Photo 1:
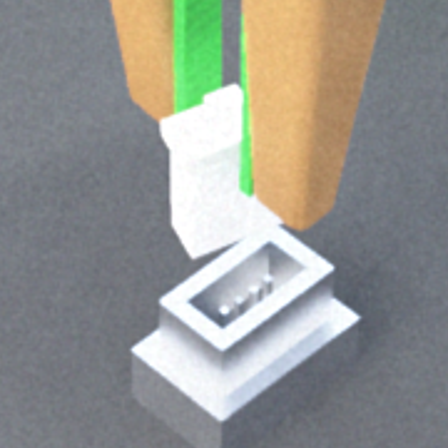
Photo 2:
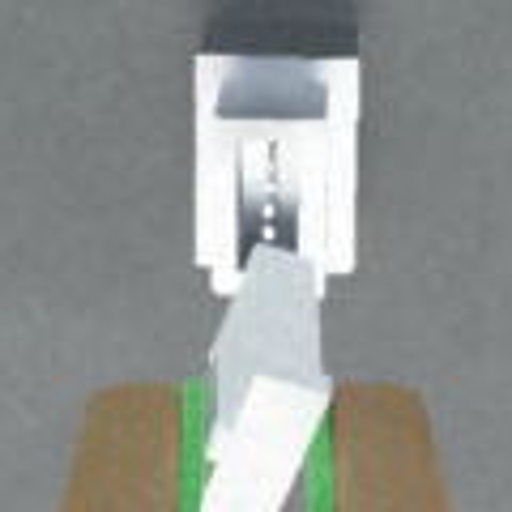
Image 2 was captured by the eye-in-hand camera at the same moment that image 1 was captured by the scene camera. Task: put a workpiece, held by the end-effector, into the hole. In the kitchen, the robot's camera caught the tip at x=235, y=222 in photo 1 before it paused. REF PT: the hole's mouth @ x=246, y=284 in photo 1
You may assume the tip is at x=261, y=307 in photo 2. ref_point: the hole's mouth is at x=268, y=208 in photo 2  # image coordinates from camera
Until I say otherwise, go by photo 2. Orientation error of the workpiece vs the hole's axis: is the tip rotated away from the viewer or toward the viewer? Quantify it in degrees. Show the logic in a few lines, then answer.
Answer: Tip at x=261, y=307
10 mm back along its center line: x=261, y=393
If it were straight, that would be at x=249, y=382
The difference has a component of 9.8 px away from the viewer
At about 12.26 px/mm, that's 9.8 / 12.26 = 0.8 mm
Its rear end leans asin(0.8 / 10) = 5° that way, so its tip points toward the viewer
Final answer: toward, 5 deg
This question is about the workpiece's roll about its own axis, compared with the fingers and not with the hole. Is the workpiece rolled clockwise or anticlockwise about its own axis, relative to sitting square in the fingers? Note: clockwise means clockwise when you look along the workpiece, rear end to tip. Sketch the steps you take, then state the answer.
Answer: Across its tip, its midline runs from x=232, y=298 to x=290, y=315
Square in the fingers, that would run from x=230, y=307 to x=292, y=307
So it's rolled about 19° clockwise
Final answer: clockwise
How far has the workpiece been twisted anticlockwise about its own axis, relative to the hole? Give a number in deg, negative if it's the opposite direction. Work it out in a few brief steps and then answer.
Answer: Across its tip, its midline runs from x=232, y=298 to x=290, y=315
Matched to the hole, that would run from x=230, y=307 to x=292, y=307
So it's rolled about 19° clockwise
Final answer: -19
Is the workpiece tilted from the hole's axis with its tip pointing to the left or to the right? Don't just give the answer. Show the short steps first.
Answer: Tip at x=261, y=307
10 mm back along its center line: x=261, y=393
If it were straight, that would be at x=249, y=382
The difference has a component of 14.2 px to the right
At about 14.55 px/mm, that's 14.2 / 14.55 = 1.0 mm
Its rear end leans asin(1.0 / 10) = 6° that way, so its tip points to the left
Final answer: left
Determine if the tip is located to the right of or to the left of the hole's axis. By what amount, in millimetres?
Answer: right, 0.7 mm
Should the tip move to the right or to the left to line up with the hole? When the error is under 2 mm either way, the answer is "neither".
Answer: neither
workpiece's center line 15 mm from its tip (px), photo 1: x=236, y=126
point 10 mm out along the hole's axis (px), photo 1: x=248, y=216
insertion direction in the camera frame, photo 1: [0.11, 0.63, 0.77]
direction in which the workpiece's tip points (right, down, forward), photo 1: [0.13, 0.53, 0.84]
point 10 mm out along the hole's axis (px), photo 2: x=257, y=272
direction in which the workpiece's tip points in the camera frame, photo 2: [0.00, -0.49, 0.87]
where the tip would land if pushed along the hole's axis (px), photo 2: x=273, y=233
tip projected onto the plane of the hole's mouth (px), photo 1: x=233, y=298
